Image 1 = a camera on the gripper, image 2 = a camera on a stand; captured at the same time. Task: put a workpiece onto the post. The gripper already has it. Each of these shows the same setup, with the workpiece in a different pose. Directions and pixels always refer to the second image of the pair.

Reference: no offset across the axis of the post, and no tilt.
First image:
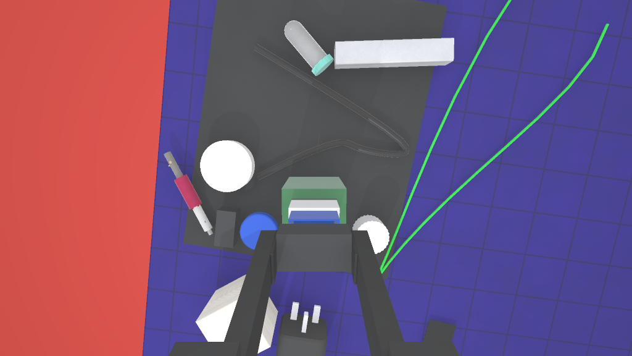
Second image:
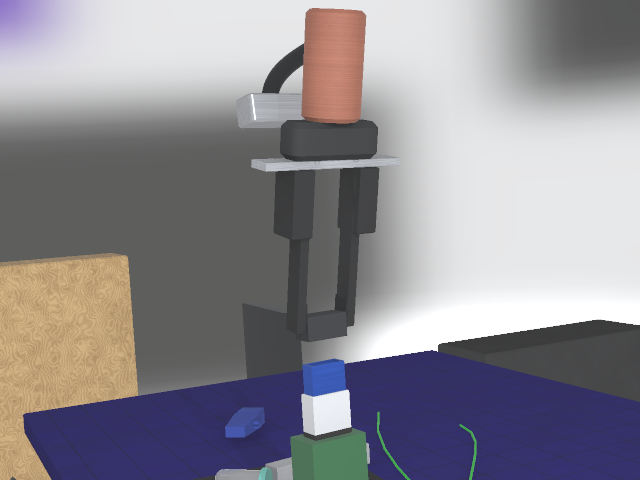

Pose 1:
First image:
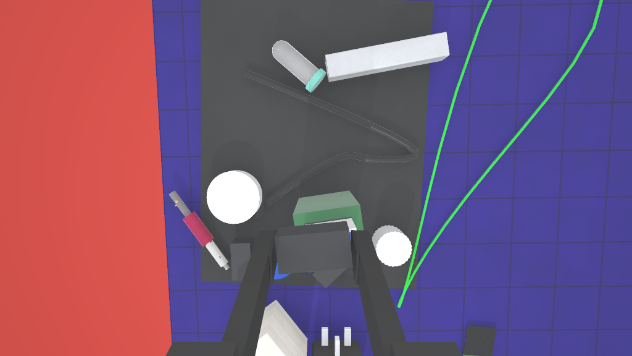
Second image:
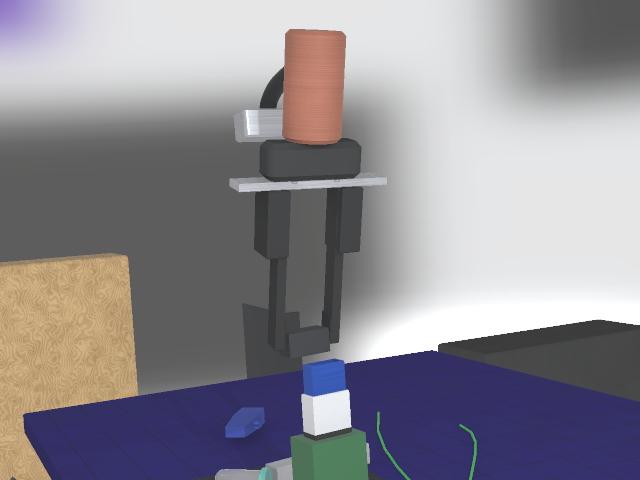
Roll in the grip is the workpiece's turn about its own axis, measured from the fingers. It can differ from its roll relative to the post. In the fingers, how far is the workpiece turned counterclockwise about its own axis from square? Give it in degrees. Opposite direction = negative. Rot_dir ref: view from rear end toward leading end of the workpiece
6
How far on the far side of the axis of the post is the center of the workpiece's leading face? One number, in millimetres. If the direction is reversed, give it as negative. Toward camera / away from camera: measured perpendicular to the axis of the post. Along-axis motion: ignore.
6.2
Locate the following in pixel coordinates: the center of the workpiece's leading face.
[304, 353]

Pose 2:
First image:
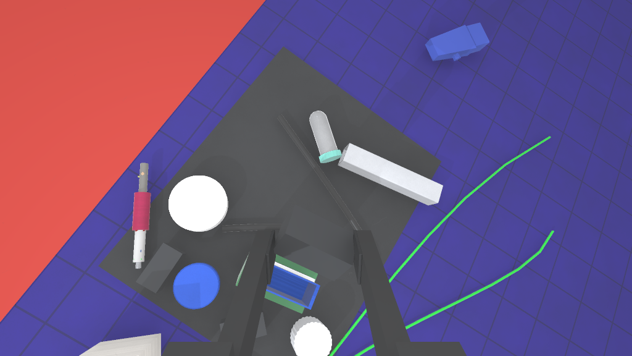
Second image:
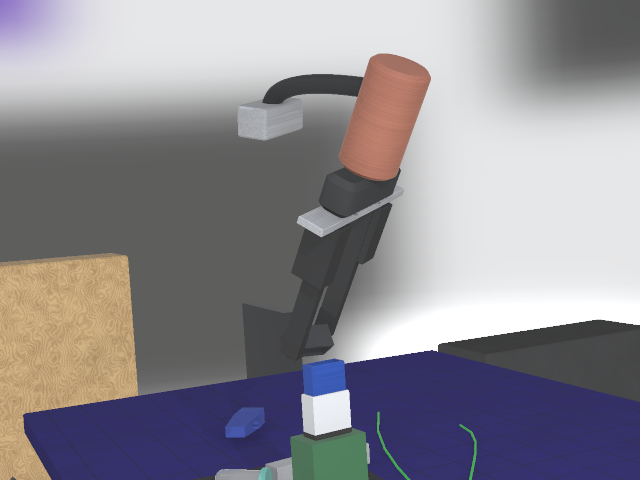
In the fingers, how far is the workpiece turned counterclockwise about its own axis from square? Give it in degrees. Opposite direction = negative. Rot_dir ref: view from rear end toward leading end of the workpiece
-14
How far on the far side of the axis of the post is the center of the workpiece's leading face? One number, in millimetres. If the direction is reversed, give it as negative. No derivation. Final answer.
16.5
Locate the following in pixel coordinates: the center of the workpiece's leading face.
[310, 352]

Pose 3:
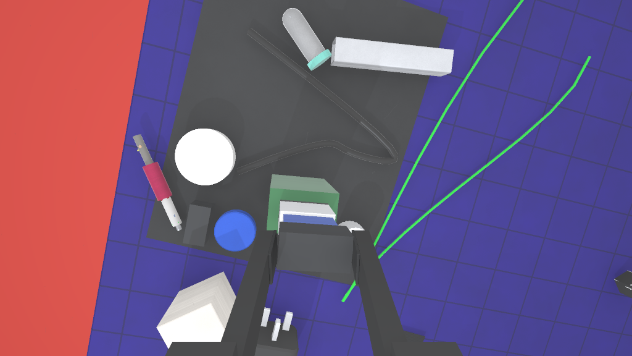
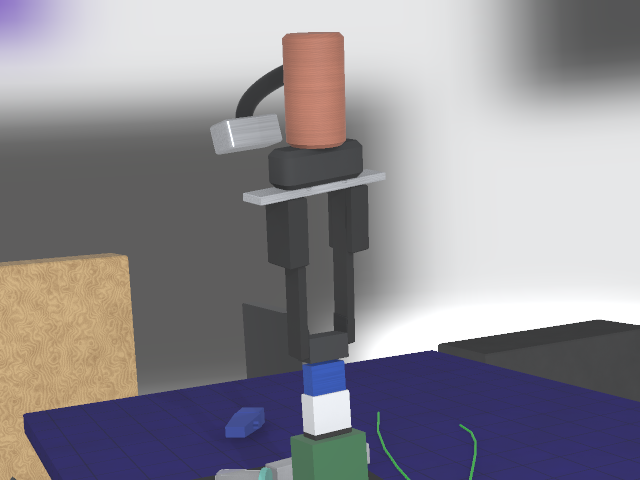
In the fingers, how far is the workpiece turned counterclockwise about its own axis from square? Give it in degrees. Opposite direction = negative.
-6
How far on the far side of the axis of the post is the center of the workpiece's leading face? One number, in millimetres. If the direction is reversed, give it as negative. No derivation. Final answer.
-0.2
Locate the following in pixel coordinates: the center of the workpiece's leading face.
[323, 359]
